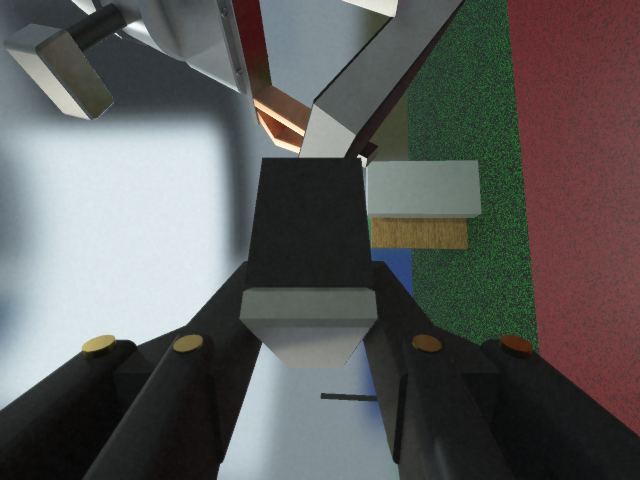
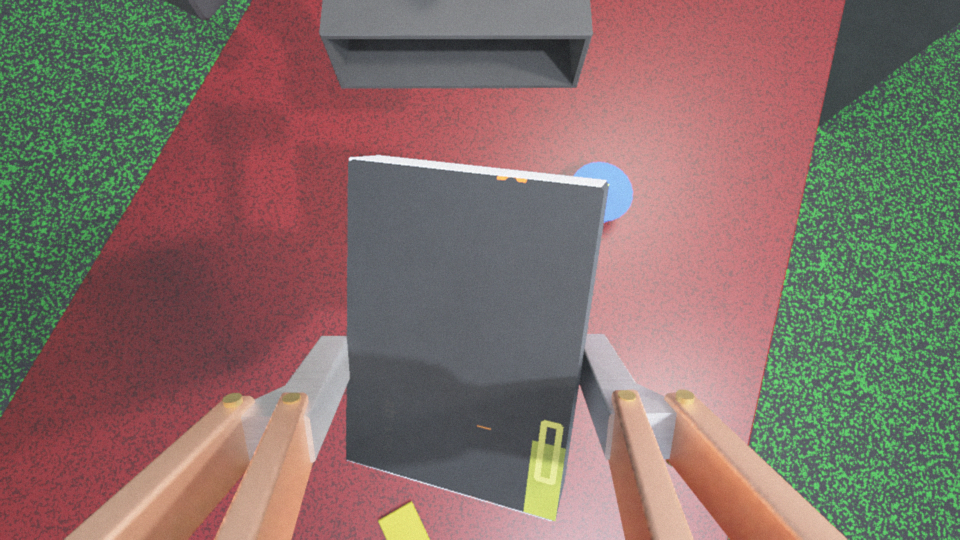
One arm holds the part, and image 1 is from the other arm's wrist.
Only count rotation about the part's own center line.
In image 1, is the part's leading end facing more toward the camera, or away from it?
Toward

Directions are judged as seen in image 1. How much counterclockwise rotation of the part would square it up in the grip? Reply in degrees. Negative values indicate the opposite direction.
18.3

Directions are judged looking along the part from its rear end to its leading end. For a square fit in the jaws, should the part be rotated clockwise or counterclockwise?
Clockwise
